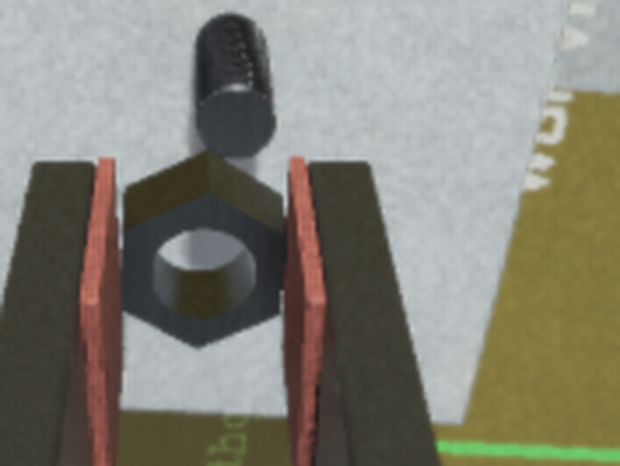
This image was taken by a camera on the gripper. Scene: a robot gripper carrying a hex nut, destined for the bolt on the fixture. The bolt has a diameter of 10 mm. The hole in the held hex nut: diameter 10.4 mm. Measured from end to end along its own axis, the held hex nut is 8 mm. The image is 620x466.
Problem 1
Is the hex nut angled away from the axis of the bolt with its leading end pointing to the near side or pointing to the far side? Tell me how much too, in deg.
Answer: near side, 2°
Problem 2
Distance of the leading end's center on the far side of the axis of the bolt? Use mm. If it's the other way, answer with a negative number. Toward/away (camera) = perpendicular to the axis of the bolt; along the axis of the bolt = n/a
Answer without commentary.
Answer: -1.7
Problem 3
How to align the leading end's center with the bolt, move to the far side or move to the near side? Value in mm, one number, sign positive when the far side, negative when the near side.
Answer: 1.7
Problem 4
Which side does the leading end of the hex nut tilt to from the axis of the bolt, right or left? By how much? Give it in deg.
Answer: left, 1°
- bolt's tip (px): (236, 124)
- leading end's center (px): (200, 228)
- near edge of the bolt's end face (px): (234, 87)
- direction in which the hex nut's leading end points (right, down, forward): [-0.06, -0.67, 0.74]
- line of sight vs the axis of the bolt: 26°
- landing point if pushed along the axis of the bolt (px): (197, 113)
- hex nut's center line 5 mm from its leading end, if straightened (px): (201, 253)
